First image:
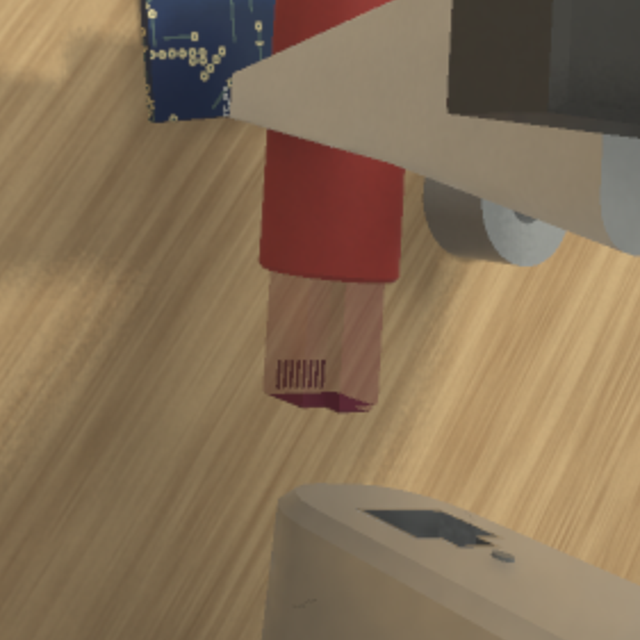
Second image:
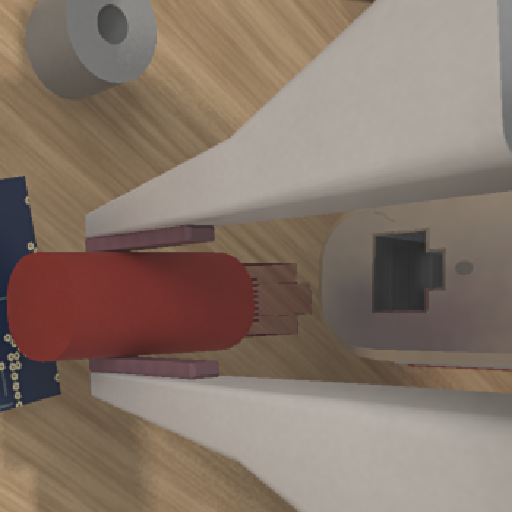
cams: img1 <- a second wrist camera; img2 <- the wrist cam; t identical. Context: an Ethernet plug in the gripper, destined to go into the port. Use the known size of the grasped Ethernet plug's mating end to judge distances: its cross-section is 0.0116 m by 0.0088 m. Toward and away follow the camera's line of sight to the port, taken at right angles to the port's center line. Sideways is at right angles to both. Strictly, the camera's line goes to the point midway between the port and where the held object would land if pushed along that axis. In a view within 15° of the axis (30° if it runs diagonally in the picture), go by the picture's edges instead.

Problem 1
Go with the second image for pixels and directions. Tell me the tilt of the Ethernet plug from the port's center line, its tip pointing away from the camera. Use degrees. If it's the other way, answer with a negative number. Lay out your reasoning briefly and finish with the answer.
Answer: If it were straight, the Ethernet plug would be seen about 36° from end-on
It's seen about 35° from end-on
Its back end leans 36 - 35 = 1° nearer to the camera, so its tip points further from the camera
So: 1
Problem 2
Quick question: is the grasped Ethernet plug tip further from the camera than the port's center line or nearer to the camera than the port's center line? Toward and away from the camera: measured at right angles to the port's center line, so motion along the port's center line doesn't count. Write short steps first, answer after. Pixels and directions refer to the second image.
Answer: The second image: tip at (278, 299), port at (399, 271)
The first image: tip at (319, 399), port at (429, 523)
Let g be the gap along the axis, d the offset away from the second image's camera, and s the offset downward in the second image
s ≈ 6.3 mm
In the second image it looks 14.9 mm out along the axis: 0.5 g + 0.87 d - 0.04 s = 14.9
In the first image it looks 10.3 mm out along the axis: 0.97 g + 0.17 d - 0.16 s = 10.3
Solving: g = 9.6 mm, d = 11.9 mm
So: Further
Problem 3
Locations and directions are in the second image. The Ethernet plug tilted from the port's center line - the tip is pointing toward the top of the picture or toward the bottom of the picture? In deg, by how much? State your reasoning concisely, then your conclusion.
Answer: Tip at (278, 299)
30 mm back along its center line: (143, 303)
If it were straight, that would be at (143, 288)
The difference has a component of 15.1 px toward the bottom of the picture
At about 6.57 px/mm, that's 15.1 / 6.57 = 2.3 mm
Its back end leans asin(2.3 / 30) = 4° that way, so its tip points toward the top of the picture
So: 4° up
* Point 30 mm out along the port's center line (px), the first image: (457, 247)
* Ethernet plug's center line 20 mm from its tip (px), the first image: (329, 233)
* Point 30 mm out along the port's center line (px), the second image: (266, 256)
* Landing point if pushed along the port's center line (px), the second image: (316, 302)
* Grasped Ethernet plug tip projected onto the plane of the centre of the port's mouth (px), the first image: (310, 480)
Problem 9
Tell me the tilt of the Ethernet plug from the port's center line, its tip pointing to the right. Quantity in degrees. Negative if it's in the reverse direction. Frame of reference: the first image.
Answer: 3
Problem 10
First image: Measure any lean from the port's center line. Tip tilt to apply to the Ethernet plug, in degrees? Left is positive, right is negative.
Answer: +3°
